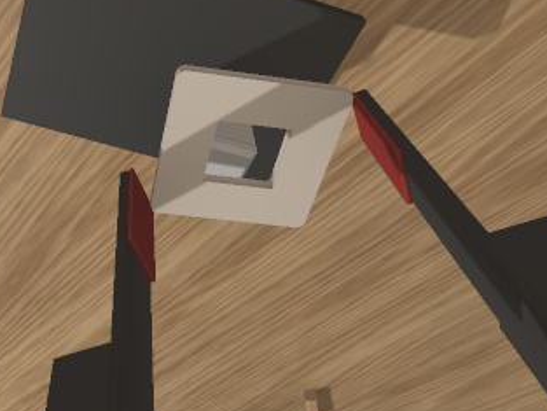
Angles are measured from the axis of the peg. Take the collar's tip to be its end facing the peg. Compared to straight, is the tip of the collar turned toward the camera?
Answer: No
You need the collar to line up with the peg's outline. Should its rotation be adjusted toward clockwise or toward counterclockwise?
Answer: It should be adjusted toward clockwise.
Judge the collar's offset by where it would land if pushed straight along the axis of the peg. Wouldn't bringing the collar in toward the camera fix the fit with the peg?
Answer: No
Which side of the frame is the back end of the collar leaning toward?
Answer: Right
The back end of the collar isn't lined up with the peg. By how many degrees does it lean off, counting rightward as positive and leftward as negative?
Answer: +4°
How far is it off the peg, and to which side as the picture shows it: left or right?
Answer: 10.1 mm to the right
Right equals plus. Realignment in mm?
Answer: -10.1 mm
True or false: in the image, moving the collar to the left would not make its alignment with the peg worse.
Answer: True
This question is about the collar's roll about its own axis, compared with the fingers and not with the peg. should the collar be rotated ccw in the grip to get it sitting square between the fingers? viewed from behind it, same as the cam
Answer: yes
